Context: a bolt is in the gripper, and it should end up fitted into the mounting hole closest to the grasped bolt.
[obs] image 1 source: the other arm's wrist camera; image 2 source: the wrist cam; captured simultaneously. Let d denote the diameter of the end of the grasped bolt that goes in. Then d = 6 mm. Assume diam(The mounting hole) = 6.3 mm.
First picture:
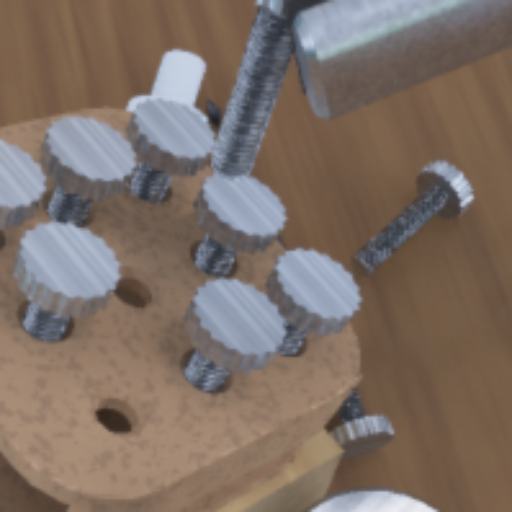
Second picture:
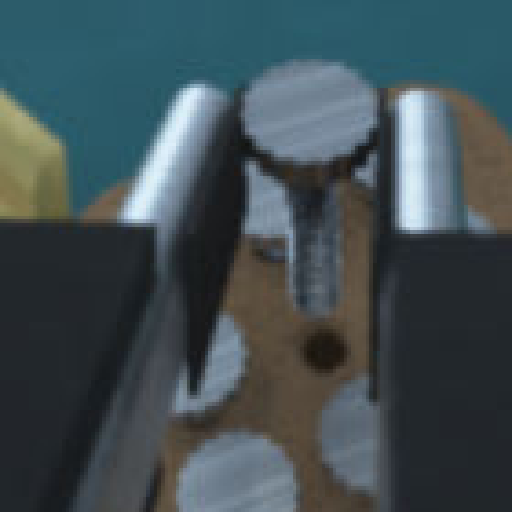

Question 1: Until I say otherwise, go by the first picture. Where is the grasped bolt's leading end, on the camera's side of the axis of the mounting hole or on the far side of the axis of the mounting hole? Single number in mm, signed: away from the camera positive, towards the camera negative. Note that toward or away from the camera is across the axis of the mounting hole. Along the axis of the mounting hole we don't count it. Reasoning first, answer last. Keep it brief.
The first picture: tip at (230, 166), mounting hole at (135, 287)
The second picture: tip at (316, 296), mounting hole at (324, 346)
Let g be the gap along the axis, d the offset away from the first picture's camera, and s the offset to the right in the first picture
s ≈ 4.5 mm
In the first picture it looks 20.9 mm out along the axis: 0.75 g + 0.66 d - 0.01 s = 20.9
In the second picture it looks 5.7 mm out along the axis: 0.42 g - 0.59 d - 0.69 s = 5.7
Solving: g = 25.2 mm, d = 3.0 mm
=> 3.0
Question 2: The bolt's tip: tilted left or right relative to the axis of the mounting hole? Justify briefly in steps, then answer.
Tip at (230, 166)
20 mm back along its center line: (271, 44)
If it were straight, that would be at (292, 47)
The difference has a component of 20.3 px left
At about 7.93 px/mm, that's 20.3 / 7.93 = 2.6 mm
Its tail end leans asin(2.6 / 20) = 7° that way, so its tip points right
=> Right
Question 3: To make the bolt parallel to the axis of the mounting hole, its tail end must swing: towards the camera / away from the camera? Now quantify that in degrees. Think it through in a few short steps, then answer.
If it were straight, the bolt would be seen about 56° from end-on
It's seen about 52° from end-on
Its tail end leans 56 - 52 = 4° towards the camera, so its tip points away from the camera
=> Away, 4°
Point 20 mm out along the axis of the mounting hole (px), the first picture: (182, 191)
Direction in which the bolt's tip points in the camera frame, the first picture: [-0.21, 0.58, 0.78]
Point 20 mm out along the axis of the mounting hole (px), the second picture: (319, 276)
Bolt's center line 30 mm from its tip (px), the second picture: (310, 125)
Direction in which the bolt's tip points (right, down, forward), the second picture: [0.02, 0.77, 0.63]
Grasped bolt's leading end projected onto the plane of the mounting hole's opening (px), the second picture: (322, 385)
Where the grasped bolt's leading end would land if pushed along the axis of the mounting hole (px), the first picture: (166, 289)
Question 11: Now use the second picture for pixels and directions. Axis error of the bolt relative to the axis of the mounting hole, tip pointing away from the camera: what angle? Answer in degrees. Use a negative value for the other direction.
-9
